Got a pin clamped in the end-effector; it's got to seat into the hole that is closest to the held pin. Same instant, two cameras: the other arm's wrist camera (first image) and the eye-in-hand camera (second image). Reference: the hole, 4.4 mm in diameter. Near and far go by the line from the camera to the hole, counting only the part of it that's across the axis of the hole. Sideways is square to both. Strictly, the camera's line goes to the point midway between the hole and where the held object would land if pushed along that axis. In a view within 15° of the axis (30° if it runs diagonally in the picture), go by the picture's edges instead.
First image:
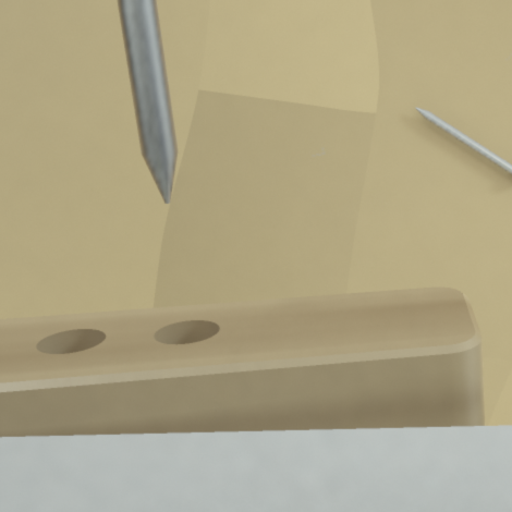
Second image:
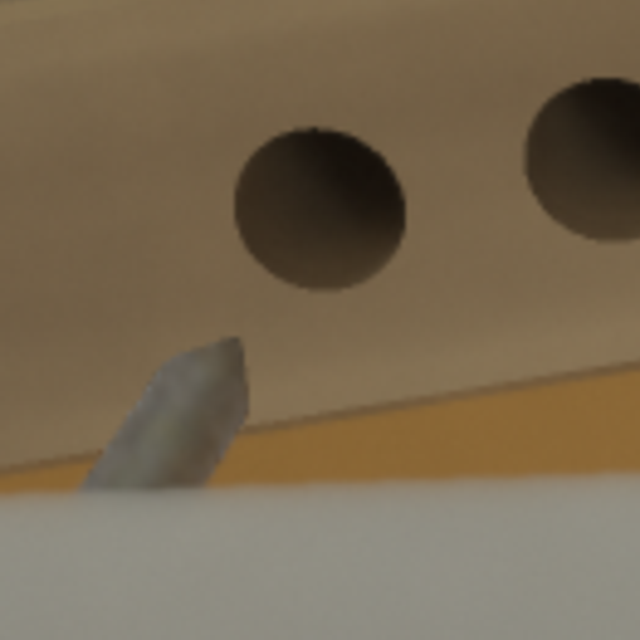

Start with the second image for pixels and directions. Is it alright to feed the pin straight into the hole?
Yes. It's lined up and straight, so push it straight in.
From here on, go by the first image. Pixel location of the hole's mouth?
[187, 332]
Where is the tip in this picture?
[167, 202]
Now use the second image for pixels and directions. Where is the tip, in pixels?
[235, 343]
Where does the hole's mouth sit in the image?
[319, 210]
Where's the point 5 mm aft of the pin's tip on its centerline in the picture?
[182, 424]
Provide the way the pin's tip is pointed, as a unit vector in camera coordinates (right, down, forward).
[0.01, -0.28, 0.96]
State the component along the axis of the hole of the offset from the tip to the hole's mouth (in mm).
9.3 mm
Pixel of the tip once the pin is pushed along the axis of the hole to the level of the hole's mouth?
[319, 210]
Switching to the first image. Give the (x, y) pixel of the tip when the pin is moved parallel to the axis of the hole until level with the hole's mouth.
[187, 332]
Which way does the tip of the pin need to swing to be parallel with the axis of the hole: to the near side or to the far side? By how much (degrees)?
0.0°
